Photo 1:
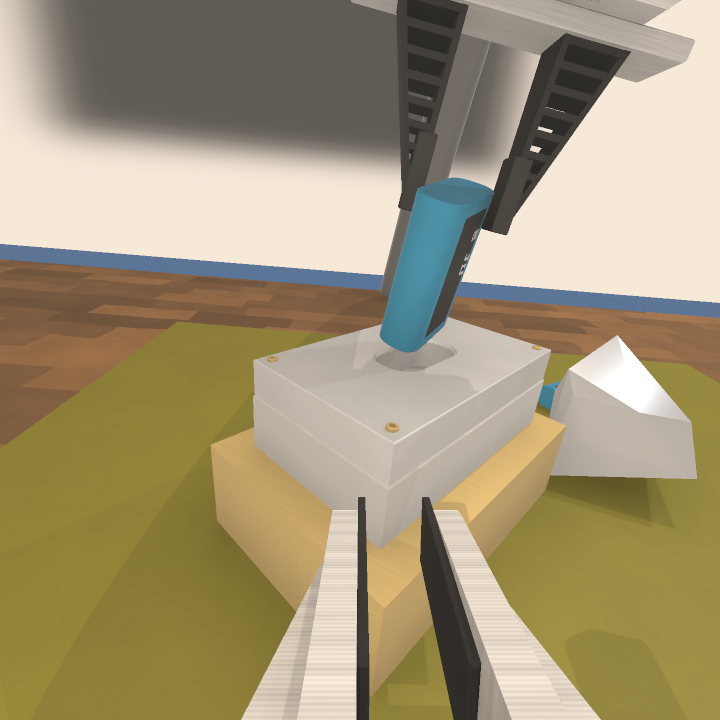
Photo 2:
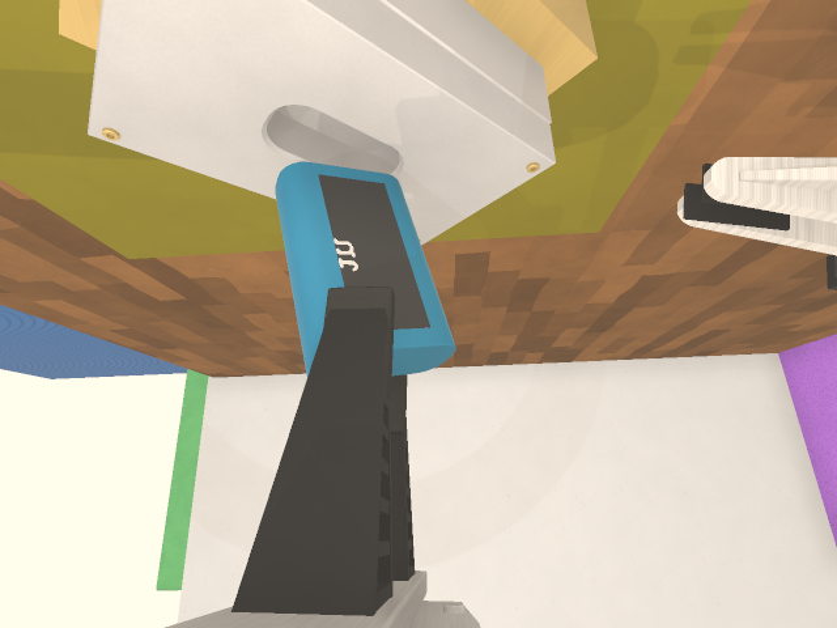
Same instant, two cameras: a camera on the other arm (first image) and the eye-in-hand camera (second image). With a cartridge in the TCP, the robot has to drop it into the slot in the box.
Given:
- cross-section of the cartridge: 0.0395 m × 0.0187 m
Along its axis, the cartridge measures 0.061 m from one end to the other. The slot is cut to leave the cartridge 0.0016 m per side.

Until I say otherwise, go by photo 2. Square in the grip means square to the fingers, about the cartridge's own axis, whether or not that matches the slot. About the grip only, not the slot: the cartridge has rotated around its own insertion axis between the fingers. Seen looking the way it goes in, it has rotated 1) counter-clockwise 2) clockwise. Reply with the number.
2
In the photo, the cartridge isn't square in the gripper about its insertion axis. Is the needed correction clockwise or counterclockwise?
Counterclockwise
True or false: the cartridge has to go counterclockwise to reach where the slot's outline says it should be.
False.
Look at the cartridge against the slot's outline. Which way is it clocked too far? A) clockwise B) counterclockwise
B
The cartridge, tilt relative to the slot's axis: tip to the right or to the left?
Left
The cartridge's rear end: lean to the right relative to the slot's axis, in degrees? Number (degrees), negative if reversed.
12
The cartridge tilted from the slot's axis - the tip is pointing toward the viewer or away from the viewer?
Away
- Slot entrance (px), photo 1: x=416, y=353
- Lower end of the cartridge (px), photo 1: x=413, y=328
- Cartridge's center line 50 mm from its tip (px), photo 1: x=448, y=219
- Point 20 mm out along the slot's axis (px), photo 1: x=422, y=311
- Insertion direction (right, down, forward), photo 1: [-0.08, 0.91, 0.40]
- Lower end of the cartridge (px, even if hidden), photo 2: x=340, y=189
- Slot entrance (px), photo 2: x=336, y=151
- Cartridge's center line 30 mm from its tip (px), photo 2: x=360, y=266
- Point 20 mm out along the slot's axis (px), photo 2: x=334, y=206
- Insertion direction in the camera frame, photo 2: [-0.03, -0.95, 0.32]
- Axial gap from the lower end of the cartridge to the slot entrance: 12.0 mm
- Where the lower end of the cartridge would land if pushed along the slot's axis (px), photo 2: x=341, y=158
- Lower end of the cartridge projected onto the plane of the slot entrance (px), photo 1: x=410, y=353
